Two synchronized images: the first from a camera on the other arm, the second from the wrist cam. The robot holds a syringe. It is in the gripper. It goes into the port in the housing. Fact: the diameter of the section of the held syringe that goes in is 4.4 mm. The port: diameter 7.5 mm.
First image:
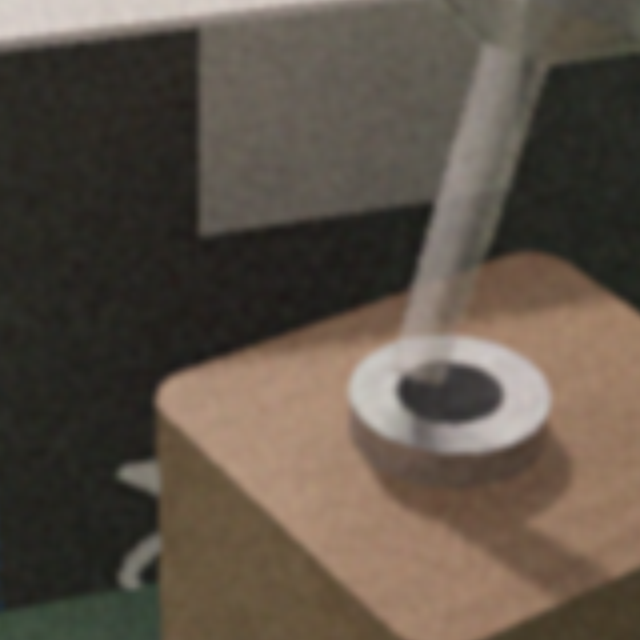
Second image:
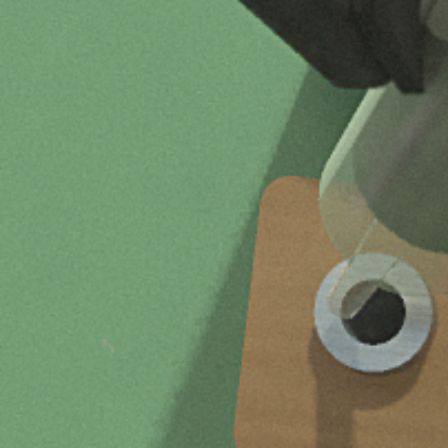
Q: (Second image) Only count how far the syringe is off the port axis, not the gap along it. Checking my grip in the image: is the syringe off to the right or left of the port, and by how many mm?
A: Left, 3 mm
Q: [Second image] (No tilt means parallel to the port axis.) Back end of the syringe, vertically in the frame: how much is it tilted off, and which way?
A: 10°, up
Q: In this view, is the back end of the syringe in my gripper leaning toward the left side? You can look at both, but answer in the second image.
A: No
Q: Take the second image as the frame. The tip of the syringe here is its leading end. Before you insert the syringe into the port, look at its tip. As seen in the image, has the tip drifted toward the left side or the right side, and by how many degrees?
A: The left side, 30 degrees
